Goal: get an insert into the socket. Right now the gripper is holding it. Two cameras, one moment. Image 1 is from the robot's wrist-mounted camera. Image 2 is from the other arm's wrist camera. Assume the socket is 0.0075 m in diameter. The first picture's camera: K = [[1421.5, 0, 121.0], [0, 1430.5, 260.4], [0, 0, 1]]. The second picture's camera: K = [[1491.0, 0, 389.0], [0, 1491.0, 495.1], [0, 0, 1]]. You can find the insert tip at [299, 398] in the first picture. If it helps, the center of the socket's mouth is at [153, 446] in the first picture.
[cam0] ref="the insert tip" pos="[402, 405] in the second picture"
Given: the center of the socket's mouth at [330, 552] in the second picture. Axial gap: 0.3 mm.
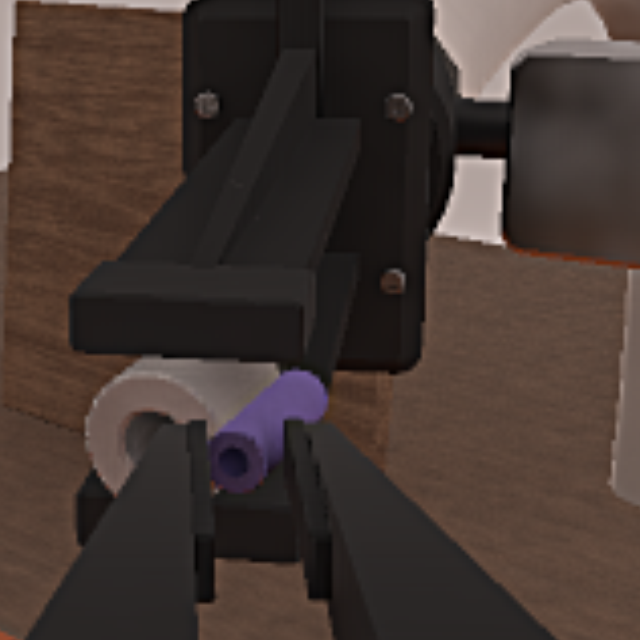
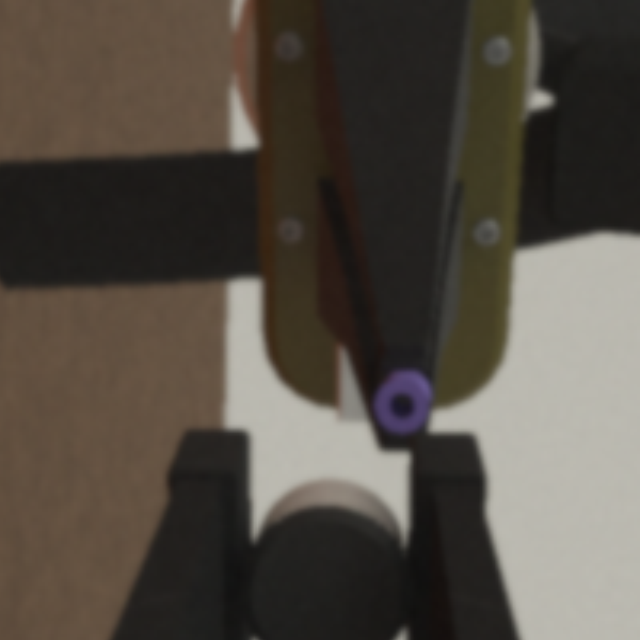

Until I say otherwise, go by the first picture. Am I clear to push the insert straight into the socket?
No. Tilt the insert's back end 3° down in the image, pivoting on its tip. Shift the insert 16.2 mm left and 8.1 mm down in the image. Then slide it straight in.
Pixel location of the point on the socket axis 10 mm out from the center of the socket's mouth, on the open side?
[117, 481]
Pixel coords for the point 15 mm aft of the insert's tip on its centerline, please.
[253, 443]
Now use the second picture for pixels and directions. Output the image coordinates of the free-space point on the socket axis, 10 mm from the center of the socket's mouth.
[332, 537]
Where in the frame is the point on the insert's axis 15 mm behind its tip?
[404, 396]
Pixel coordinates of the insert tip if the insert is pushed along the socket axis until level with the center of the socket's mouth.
[402, 406]
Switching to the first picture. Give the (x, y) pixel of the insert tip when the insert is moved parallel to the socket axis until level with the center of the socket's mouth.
[299, 397]
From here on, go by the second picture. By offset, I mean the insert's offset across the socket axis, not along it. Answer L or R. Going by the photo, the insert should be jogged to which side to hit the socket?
L
